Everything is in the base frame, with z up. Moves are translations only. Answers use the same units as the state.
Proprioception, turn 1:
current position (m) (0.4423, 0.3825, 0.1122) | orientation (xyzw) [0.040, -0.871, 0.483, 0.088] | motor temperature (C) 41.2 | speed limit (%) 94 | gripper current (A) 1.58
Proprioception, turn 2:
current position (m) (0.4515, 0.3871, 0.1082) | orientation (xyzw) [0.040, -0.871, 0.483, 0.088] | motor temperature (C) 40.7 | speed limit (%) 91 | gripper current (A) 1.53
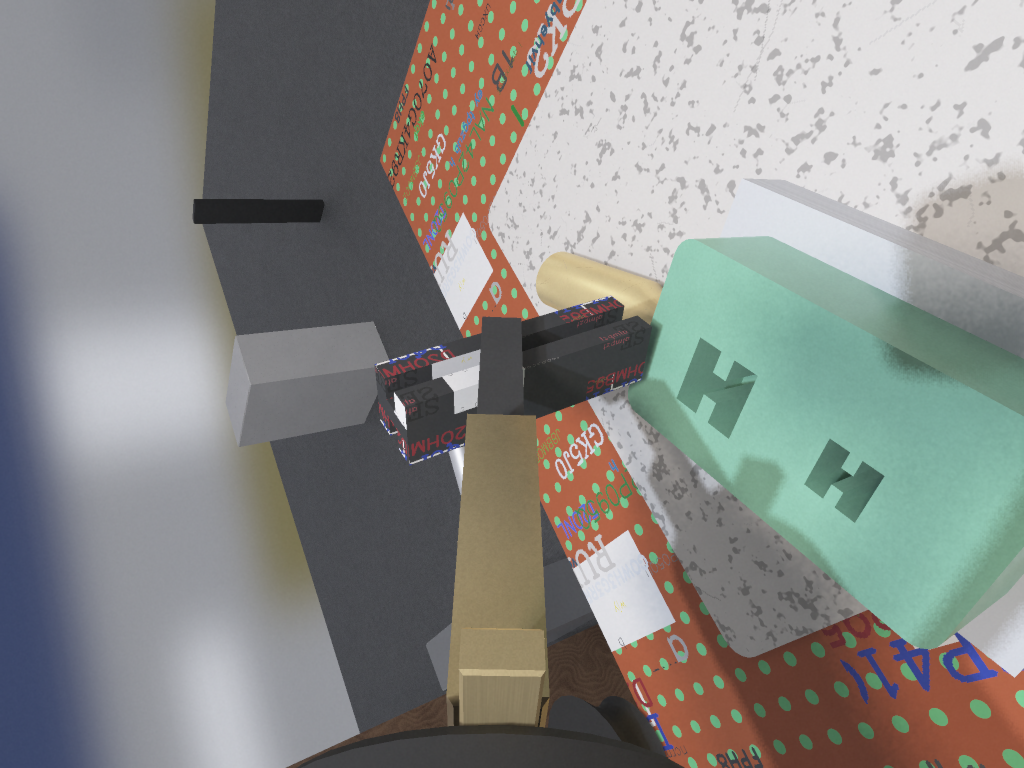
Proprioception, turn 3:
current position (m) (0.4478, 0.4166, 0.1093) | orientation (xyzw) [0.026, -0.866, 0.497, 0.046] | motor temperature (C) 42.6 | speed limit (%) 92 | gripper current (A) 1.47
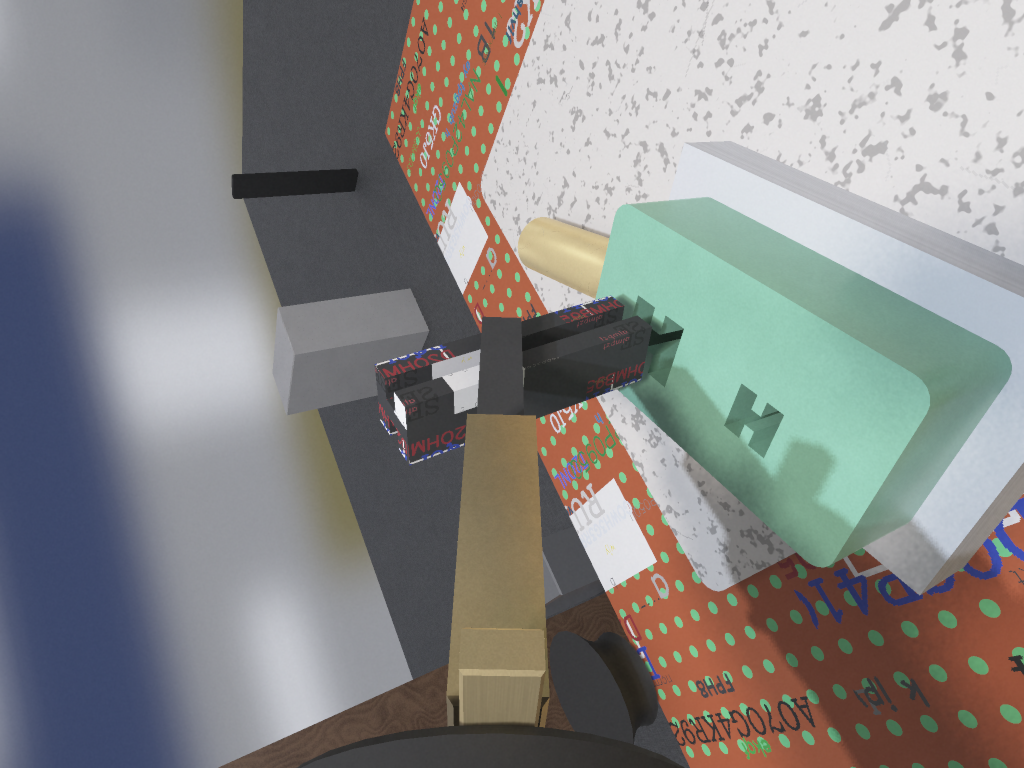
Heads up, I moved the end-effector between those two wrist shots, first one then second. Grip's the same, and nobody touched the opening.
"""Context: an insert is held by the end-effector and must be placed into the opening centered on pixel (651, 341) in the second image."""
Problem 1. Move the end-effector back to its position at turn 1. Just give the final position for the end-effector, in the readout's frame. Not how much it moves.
(0.4423, 0.3825, 0.1122)
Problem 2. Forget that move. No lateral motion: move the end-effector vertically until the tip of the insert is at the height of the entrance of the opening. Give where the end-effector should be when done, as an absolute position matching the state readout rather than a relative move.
(0.4478, 0.4166, 0.1021)
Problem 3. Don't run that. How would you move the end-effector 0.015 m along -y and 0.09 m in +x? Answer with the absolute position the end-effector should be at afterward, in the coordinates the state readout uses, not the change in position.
(0.5378, 0.4016, 0.1093)
